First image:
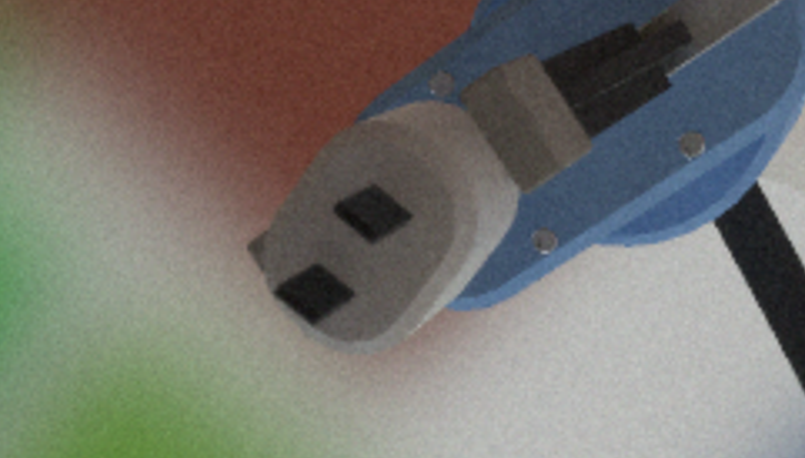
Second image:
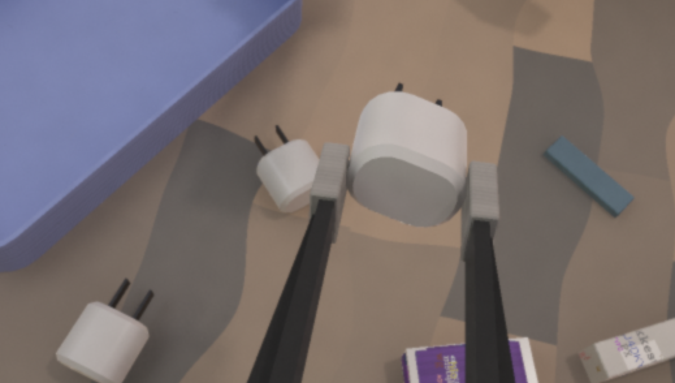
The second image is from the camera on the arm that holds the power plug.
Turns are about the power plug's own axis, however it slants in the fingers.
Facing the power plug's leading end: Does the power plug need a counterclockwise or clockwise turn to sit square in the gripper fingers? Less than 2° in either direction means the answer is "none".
Clockwise
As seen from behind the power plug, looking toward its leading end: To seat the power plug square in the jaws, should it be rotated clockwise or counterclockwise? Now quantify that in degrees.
18.1° counterclockwise
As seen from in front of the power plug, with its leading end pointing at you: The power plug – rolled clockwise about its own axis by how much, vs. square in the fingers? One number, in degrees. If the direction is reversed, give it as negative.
-18.1
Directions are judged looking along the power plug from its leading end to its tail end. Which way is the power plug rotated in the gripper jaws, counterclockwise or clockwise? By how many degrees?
18.1° counterclockwise
